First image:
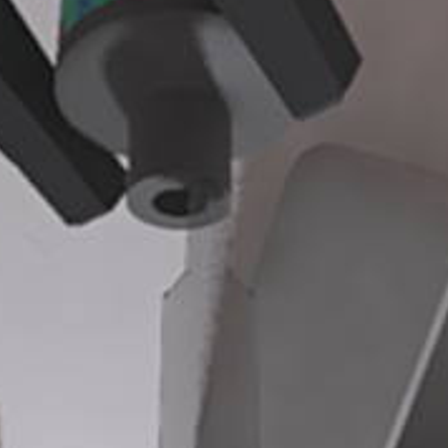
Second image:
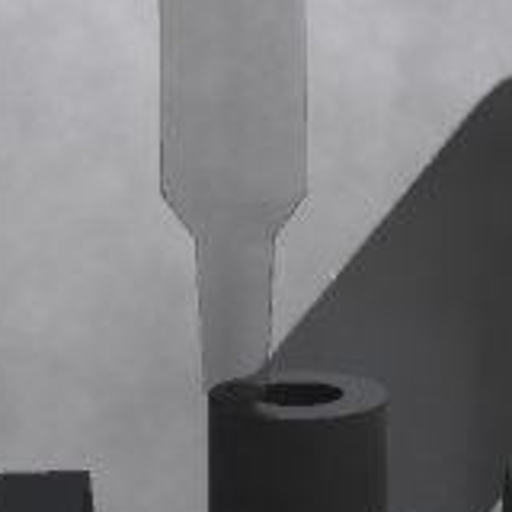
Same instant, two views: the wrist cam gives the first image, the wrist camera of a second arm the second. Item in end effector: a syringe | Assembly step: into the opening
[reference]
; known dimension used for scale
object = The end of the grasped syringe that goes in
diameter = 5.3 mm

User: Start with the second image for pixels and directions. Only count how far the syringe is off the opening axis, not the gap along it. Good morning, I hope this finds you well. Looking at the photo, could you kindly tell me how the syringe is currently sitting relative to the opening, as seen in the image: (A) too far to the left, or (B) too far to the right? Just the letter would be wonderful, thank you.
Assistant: A
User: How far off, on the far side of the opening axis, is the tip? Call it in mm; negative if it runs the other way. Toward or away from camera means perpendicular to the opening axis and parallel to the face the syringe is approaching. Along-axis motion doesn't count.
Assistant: 0.4
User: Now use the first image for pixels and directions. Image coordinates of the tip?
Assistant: (209,192)
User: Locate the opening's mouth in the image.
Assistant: (179,203)
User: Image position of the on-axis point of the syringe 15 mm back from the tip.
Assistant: (209,318)
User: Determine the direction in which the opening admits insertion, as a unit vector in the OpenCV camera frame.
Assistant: [0.00, -0.91, 0.42]
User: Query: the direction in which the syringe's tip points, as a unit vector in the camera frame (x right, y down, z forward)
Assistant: [0.00, -0.91, 0.42]
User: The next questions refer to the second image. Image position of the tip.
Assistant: (235,390)
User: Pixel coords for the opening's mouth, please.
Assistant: (297,393)
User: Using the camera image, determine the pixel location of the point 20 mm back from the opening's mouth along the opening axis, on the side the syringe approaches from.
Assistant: (295,88)
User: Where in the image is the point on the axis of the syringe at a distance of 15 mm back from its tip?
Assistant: (234,162)
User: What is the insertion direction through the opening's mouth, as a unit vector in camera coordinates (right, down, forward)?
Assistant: [0.01, 1.00, -0.01]
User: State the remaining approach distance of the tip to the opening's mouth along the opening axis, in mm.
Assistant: 0.2 mm
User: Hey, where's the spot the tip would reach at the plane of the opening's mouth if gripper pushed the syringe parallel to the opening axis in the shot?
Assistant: (235,393)
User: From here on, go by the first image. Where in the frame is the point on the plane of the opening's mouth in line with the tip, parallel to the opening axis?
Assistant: (209,191)
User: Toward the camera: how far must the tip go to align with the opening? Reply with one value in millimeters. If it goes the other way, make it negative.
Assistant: -2.5
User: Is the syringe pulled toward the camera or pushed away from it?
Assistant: pulled
